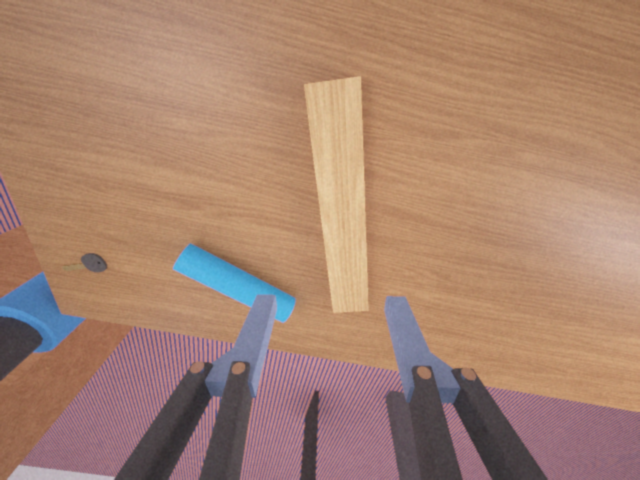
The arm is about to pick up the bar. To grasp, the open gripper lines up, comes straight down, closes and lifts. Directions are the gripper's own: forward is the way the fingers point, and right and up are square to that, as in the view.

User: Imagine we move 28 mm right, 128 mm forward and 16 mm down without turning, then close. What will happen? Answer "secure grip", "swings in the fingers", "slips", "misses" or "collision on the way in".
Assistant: collision on the way in

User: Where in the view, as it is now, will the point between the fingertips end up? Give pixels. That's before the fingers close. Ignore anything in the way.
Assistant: (360, 219)

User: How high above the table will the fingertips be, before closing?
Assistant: 10 mm
